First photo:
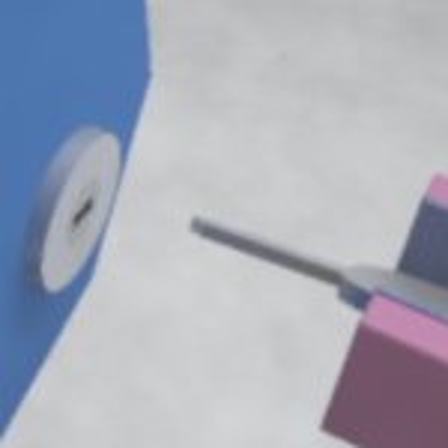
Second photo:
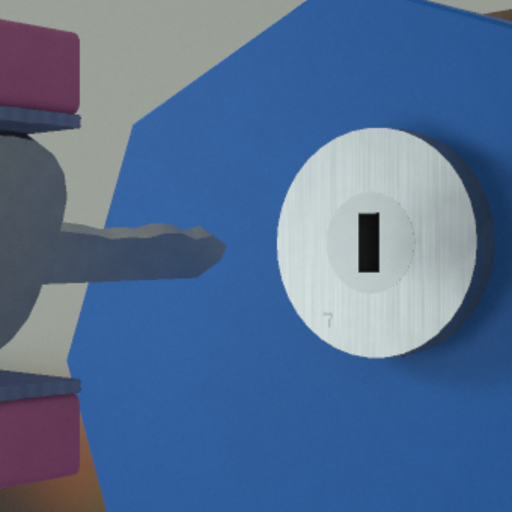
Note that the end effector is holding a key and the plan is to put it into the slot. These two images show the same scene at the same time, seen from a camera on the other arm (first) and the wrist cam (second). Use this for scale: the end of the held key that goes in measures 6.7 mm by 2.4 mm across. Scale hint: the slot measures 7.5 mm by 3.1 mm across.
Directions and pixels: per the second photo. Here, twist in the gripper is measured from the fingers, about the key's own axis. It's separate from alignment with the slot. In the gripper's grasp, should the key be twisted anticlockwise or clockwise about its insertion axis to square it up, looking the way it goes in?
Anticlockwise

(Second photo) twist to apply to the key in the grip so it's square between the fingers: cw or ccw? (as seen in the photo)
ccw
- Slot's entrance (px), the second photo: x=369, y=242
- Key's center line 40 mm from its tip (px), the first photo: x=431, y=309
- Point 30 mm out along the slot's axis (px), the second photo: x=207, y=241
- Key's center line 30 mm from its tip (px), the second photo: x=14, y=252

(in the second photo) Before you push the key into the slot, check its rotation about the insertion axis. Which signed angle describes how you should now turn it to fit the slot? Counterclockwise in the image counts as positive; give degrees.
+29°
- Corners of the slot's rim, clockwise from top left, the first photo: x=93, y=194, x=91, y=208, x=71, y=231, x=73, y=217
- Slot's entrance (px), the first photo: x=82, y=212
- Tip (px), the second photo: x=217, y=247

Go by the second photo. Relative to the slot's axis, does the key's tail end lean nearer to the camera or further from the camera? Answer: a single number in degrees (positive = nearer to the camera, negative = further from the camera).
-3

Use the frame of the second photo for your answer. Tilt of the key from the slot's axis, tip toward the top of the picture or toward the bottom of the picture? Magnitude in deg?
Up, 1 degree

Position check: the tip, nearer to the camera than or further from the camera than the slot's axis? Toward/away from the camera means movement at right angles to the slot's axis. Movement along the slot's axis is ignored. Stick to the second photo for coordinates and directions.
Further

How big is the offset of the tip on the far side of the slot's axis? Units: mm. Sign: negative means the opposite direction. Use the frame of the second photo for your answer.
7
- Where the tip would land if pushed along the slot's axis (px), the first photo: x=85, y=180
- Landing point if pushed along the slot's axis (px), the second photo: x=319, y=248
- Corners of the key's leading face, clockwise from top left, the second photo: x=214, y=235, x=226, y=245, x=221, y=260, x=208, y=250
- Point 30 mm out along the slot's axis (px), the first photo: x=244, y=277
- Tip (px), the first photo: x=192, y=222
